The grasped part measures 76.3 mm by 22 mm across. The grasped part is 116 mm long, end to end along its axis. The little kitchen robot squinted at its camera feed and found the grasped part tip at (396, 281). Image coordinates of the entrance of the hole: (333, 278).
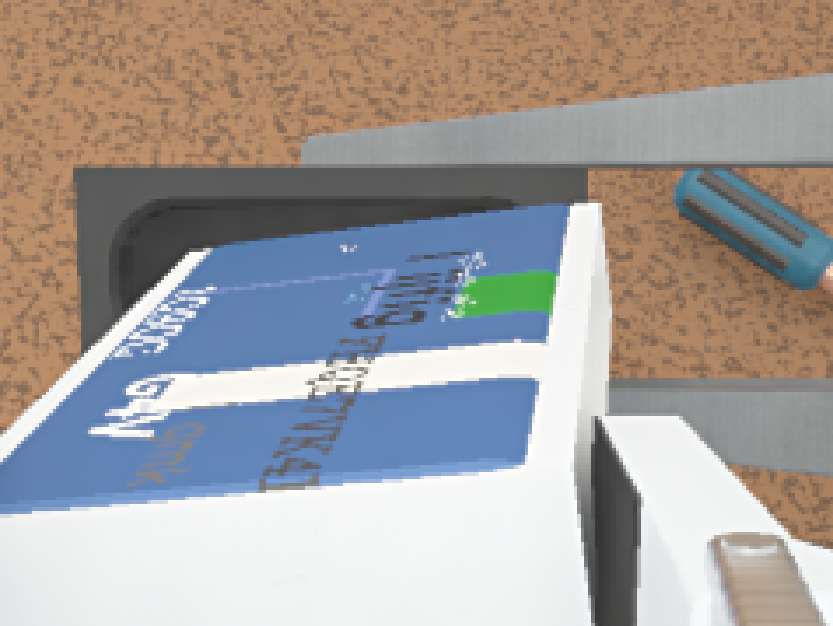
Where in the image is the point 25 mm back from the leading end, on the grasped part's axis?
(373, 324)
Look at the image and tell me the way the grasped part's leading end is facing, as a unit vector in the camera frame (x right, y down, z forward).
[0.14, -0.40, 0.91]
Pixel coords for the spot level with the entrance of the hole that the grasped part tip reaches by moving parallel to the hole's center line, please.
(394, 279)
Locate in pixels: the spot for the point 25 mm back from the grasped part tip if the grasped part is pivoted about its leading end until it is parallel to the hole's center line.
(401, 287)
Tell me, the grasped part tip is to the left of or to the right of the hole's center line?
right
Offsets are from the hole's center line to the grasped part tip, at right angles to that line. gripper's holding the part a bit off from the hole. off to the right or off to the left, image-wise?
to the right
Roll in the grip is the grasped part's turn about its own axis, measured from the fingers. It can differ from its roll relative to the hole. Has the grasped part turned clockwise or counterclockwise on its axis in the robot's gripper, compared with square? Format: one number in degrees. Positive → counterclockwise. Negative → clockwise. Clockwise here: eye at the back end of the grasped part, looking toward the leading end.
9
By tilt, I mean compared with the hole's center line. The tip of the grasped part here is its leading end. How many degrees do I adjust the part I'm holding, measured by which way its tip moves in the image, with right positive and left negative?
-11°
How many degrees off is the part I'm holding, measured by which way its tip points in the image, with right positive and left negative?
11°
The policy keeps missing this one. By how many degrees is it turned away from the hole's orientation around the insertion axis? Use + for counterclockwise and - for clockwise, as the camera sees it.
8°
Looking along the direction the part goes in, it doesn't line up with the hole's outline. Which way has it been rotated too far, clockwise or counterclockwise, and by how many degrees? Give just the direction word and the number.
counterclockwise 8
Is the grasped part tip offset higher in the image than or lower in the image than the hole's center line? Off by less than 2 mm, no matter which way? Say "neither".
neither
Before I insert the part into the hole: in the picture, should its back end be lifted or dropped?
Lifted
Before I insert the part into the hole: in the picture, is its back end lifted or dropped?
Dropped
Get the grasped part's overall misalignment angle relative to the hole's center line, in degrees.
18
